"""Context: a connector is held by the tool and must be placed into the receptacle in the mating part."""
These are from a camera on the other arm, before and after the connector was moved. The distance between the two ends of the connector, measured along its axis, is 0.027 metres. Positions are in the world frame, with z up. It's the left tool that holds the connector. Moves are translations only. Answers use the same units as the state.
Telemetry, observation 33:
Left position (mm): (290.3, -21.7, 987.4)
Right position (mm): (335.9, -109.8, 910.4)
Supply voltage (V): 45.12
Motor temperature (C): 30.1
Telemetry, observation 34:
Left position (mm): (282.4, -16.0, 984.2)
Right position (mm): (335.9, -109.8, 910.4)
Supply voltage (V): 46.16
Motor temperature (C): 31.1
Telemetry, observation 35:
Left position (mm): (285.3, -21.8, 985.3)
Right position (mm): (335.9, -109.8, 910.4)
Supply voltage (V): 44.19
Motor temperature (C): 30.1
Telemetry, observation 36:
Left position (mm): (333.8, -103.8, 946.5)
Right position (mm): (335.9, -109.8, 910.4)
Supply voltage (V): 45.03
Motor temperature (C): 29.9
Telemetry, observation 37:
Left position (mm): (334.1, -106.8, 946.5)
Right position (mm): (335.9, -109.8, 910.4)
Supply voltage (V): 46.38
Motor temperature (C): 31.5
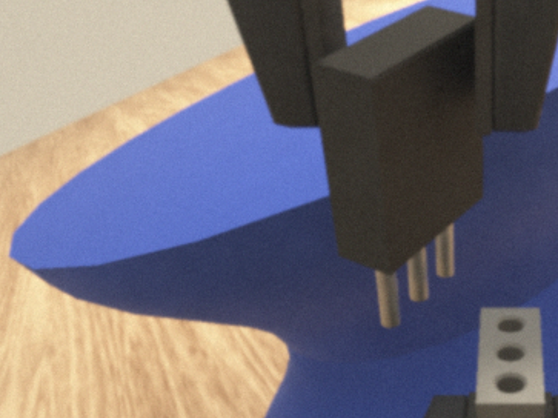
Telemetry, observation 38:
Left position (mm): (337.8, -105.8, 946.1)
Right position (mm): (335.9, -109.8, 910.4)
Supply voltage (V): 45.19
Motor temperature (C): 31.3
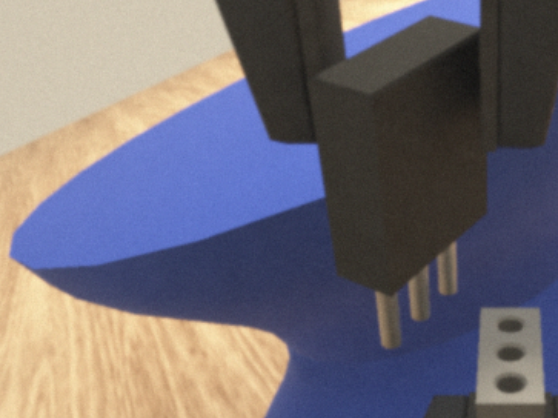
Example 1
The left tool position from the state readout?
(337.8, -105.8, 946.1)
